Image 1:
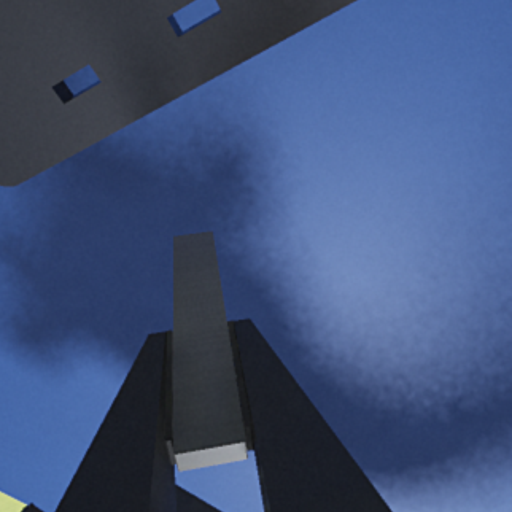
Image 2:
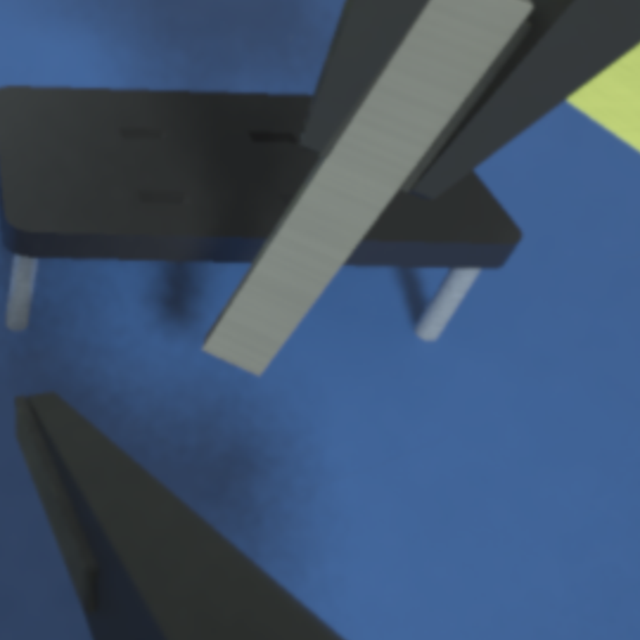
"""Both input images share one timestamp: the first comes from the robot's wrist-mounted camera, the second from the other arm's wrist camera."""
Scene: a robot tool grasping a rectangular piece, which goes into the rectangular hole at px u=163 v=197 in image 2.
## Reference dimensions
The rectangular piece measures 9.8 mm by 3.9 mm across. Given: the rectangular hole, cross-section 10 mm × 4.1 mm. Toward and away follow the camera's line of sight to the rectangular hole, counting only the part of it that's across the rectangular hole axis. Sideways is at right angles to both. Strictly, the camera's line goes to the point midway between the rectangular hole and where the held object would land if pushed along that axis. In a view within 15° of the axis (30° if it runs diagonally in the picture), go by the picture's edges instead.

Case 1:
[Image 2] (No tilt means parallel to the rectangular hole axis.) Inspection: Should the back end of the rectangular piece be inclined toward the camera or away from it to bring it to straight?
The back end should be inclined 5° toward the camera.
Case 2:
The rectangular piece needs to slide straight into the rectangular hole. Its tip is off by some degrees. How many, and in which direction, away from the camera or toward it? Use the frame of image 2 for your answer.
5 degrees, toward the camera.
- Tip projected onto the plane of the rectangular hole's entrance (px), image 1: x=194, y=237
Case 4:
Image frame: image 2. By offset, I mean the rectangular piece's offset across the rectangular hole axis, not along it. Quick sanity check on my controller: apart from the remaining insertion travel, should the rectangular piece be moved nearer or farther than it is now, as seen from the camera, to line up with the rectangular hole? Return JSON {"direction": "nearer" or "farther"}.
{"direction": "farther"}
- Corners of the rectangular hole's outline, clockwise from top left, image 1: x=51, y=87, x=89, y=64, x=101, y=82, x=64, y=104
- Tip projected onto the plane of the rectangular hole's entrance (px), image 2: x=229, y=360
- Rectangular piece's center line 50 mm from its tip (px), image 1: x=205, y=382
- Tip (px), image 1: x=194, y=240
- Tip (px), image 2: x=231, y=356
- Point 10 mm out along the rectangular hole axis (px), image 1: x=59, y=99
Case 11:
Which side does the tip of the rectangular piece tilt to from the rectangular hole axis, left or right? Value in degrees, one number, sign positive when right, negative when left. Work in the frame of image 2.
-10
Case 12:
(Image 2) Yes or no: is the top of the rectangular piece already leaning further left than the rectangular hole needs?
no
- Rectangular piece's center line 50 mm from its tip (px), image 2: x=413, y=92
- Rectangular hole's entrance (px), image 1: x=76, y=84
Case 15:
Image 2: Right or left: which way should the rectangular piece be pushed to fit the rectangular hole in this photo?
It should be pushed to the left.
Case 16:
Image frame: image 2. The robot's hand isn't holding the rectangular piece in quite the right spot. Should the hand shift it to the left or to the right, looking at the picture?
It should shift it to the left.
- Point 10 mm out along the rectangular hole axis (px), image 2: x=175, y=155
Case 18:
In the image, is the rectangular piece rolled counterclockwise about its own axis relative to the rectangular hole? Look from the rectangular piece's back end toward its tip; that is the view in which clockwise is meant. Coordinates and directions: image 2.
No
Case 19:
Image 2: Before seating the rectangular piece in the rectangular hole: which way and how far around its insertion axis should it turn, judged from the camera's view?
counterclockwise 24°
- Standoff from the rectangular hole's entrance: 1.1 mm
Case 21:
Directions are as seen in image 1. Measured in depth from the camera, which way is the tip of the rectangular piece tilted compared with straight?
Away from the camera
